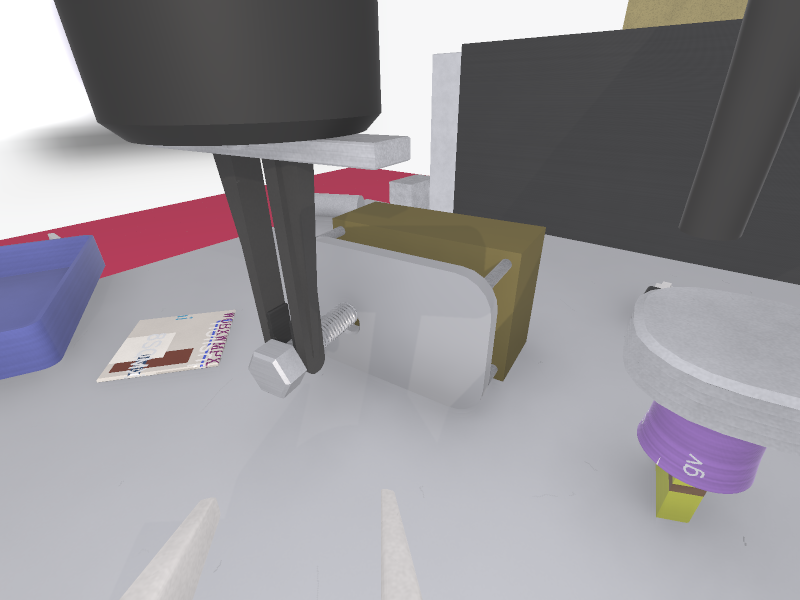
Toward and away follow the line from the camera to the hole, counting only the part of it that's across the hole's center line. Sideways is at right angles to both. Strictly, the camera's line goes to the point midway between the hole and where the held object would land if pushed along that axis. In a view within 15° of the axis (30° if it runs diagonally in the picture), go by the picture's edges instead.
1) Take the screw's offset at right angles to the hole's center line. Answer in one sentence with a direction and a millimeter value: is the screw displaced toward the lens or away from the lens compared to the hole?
It is displaced 5 mm toward the lens.
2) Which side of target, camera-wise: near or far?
Near.
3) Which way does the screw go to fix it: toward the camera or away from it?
Away from the camera, 5 mm.
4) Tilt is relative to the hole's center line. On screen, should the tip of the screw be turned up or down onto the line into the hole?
down
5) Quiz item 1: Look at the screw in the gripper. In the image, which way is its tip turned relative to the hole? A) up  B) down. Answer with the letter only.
A
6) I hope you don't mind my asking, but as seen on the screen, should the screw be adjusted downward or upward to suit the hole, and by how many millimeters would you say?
Downward, 3 mm
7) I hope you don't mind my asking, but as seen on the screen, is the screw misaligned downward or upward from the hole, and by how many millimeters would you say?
Upward, 3 mm
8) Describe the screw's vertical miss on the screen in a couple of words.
Too far up
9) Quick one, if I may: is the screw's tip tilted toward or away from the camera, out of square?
Away
